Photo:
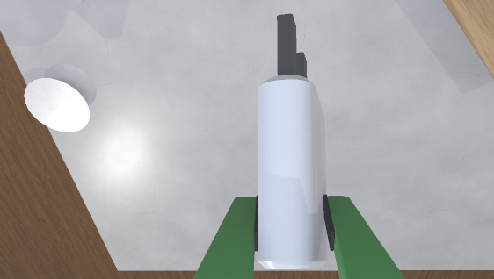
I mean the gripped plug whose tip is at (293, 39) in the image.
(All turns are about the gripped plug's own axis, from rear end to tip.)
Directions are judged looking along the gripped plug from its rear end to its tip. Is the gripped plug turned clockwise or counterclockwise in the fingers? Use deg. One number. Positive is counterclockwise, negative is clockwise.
11
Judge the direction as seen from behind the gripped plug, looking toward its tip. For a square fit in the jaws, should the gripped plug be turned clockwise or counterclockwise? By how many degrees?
clockwise, 11°
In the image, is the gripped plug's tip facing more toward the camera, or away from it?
away
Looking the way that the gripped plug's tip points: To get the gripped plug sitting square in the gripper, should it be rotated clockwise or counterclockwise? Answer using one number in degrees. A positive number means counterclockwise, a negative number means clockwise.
-11
